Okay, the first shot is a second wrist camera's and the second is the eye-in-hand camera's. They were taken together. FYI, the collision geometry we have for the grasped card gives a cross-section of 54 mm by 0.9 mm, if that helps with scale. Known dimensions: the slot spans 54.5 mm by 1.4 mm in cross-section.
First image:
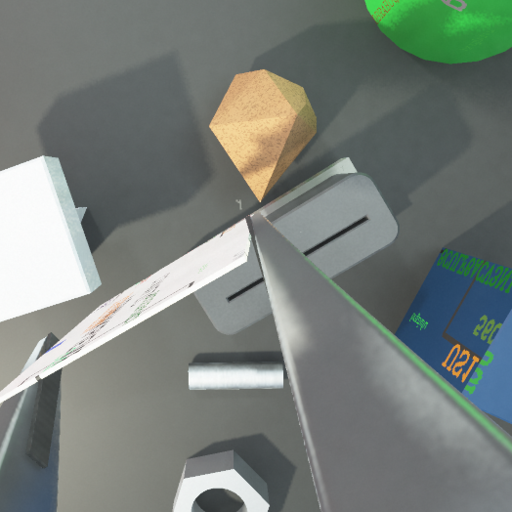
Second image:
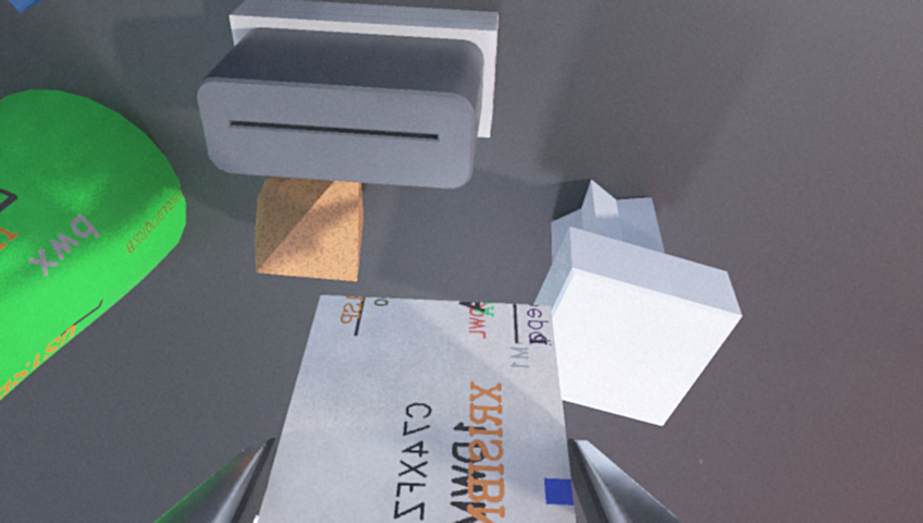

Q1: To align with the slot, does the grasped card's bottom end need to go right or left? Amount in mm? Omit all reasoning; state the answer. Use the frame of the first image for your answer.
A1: right, 39.1 mm

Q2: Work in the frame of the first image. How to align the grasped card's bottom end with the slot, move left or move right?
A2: right

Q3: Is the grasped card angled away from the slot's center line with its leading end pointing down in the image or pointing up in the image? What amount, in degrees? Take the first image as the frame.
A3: up, 2°

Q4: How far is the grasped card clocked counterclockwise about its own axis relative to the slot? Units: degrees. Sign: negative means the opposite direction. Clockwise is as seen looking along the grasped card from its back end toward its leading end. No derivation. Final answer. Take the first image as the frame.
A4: -1

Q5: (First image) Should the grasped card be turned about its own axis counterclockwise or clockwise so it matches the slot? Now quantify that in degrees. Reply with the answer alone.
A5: counterclockwise, 1°

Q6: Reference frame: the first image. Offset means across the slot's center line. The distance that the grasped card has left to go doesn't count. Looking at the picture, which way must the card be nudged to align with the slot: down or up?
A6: Down

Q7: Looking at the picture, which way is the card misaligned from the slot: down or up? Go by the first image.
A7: Up
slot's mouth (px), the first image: [296, 259]
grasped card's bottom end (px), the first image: [175, 262]
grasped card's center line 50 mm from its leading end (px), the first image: [144, 296]
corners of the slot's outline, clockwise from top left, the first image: [229, 297], [364, 217], [366, 220], [231, 300]
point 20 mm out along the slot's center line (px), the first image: [303, 267]
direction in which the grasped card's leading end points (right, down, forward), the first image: [0.19, -0.21, 0.96]
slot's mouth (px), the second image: [332, 130]
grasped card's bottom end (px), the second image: [436, 301]
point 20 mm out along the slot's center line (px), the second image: [312, 169]
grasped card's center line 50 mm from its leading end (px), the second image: [421, 486]
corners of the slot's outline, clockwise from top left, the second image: [231, 121], [433, 135], [433, 140], [232, 126]
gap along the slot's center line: 36.2 mm
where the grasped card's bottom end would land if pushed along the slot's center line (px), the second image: [451, 215]
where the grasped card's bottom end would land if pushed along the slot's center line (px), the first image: [183, 249]
